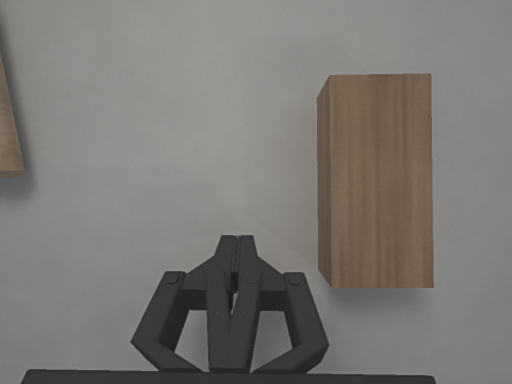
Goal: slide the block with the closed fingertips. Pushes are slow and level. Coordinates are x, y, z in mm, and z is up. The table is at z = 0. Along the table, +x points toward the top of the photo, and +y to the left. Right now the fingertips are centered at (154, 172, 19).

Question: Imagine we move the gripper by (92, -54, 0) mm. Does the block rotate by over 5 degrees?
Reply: Yes

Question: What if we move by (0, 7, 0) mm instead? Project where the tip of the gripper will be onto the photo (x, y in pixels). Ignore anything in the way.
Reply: (220, 247)

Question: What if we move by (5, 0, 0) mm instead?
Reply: (238, 235)
